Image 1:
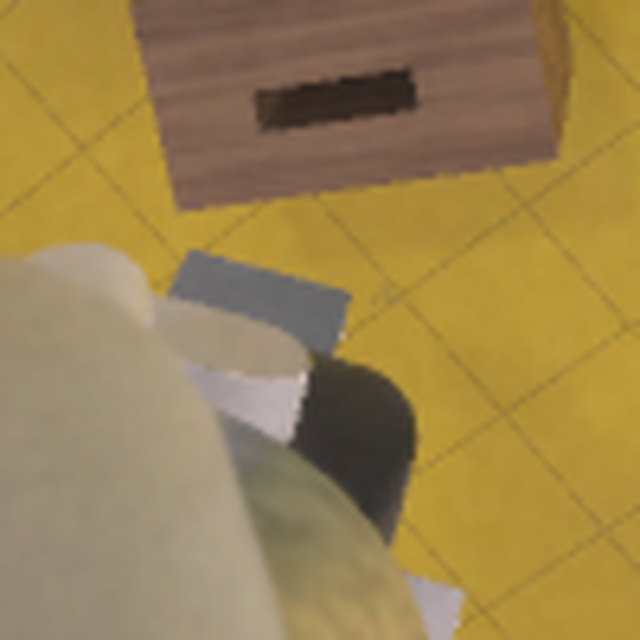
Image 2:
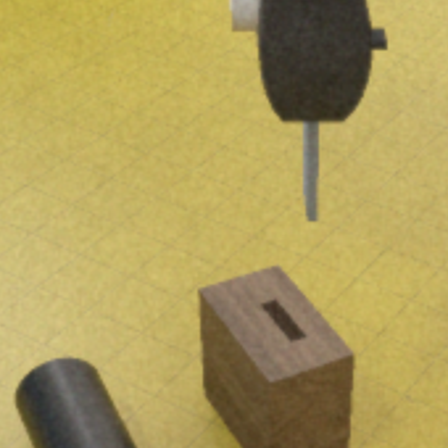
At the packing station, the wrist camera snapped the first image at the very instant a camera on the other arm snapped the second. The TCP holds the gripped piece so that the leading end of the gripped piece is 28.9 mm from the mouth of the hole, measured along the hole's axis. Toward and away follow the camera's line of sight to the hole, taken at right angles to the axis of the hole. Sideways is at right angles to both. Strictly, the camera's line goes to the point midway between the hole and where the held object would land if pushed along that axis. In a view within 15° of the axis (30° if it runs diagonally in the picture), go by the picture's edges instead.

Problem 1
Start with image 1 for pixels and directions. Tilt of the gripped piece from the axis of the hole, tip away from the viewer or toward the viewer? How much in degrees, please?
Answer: Away, 0.8°
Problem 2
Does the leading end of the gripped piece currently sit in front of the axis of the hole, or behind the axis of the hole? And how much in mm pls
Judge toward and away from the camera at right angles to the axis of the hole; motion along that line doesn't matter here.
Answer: Behind, 4.9 mm
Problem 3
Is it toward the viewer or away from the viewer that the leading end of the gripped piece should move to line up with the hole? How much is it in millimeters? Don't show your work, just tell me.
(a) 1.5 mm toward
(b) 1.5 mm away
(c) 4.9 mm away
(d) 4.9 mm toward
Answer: d
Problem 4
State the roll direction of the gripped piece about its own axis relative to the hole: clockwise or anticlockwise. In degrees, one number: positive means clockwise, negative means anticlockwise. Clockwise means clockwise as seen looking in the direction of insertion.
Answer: 24.4
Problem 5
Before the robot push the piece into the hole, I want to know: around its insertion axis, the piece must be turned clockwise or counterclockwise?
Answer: Counterclockwise
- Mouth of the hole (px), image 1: [334, 100]
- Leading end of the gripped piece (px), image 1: [268, 282]
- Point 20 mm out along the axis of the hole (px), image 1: [297, 178]
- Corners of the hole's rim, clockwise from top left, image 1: [251, 92], [411, 67], [420, 110], [260, 133]
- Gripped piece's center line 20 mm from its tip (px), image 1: [221, 397]
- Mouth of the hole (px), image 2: [283, 320]
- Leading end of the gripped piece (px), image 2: [309, 204]
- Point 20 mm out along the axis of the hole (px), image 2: [283, 242]
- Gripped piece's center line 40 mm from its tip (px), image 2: [311, 8]
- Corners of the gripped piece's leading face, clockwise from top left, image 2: [302, 188], [312, 187], [317, 220], [306, 221]
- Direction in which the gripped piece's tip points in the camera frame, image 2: [-0.07, 0.74, 0.67]
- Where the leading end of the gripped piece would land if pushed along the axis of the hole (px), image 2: [307, 318]
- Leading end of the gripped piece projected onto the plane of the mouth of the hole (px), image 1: [326, 156]
